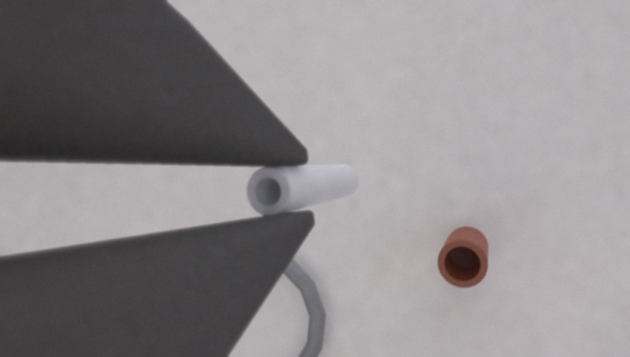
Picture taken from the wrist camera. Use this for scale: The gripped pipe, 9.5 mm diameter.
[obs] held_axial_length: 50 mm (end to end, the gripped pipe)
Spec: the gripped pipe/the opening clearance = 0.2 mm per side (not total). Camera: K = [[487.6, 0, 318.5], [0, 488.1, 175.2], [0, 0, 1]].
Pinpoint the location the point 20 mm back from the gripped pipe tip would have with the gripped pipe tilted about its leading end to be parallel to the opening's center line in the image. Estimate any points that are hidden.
[319, 183]

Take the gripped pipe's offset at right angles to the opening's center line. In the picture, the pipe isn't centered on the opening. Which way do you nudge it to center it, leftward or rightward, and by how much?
Rightward, 33 mm

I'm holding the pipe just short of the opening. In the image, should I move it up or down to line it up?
down

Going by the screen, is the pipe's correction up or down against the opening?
The correction is down on the screen.

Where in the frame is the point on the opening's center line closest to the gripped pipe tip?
[460, 268]

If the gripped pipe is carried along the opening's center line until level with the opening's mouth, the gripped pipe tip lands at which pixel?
[349, 179]

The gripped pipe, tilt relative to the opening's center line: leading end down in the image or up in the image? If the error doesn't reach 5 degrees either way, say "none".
none

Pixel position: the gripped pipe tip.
[342, 180]

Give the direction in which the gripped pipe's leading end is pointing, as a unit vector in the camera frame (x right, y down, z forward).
[0.33, -0.03, 0.94]

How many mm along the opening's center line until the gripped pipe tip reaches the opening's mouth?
Can't tell exactly when looking along the axis: probably 0 to 13 mm. A look from the side would help.

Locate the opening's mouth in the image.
[462, 263]

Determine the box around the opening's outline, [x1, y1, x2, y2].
[444, 246, 480, 281]
